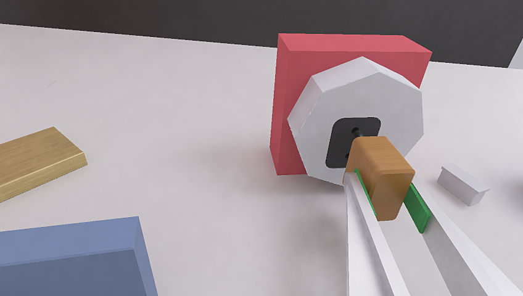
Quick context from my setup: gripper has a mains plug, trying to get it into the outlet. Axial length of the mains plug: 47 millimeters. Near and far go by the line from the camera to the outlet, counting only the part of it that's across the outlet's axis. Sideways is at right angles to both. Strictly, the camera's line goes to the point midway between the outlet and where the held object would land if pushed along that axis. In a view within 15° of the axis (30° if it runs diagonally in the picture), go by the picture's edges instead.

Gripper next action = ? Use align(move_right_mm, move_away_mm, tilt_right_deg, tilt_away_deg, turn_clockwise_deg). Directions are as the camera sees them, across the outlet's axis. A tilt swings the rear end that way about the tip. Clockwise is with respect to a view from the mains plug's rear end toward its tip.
align(0.0, -0.1, 0, 0, 0)
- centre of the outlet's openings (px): (352, 144)
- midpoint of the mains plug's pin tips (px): (353, 145)
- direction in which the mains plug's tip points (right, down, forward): [-0.13, -0.57, 0.81]
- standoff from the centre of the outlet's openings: 2.0 mm
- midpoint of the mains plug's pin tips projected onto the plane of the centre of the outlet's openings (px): (352, 144)
